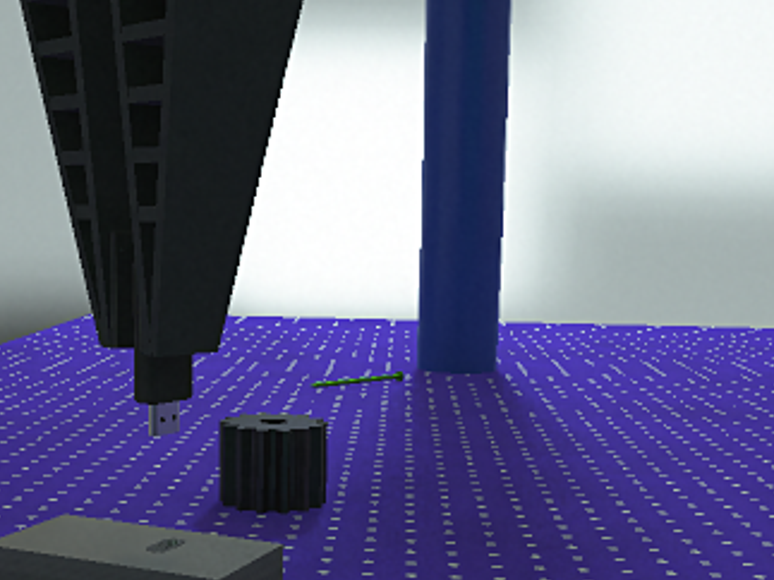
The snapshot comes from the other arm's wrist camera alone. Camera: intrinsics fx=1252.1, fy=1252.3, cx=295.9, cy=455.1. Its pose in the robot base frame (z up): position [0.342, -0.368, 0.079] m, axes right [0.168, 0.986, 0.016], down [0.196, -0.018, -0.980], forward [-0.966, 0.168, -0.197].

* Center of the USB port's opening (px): [165, 545]
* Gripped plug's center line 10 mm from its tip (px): [163, 385]
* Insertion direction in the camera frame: [-0.02, 0.98, 0.20]
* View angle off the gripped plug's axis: 80 deg
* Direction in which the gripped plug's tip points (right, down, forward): [-0.02, 0.98, 0.20]
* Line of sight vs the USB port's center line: 75 deg
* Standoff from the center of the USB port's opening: 23.6 mm
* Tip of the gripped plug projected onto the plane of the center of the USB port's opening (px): [164, 544]
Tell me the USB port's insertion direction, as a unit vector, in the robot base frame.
[0.00, 0.00, -1.00]
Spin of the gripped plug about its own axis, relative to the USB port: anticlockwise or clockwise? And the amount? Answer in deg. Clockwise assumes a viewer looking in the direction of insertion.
Hard to tell from this view: probably between 19 deg clockwise and 10 deg anticlockwise. A closer look or another angle would help.
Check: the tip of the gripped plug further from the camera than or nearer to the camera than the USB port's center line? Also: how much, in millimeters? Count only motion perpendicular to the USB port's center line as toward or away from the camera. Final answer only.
Further, 0.5 mm
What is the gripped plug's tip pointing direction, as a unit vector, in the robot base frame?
[0.00, 0.00, -1.00]
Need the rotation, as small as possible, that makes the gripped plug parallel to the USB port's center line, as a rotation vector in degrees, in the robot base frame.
[0, 0, 0]
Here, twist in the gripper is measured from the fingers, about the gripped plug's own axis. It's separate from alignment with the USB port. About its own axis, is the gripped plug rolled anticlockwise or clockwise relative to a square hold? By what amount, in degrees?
Can't tell exactly from this view: probably between 3 deg anticlockwise and 31 deg anticlockwise. A closer look or another angle would help.
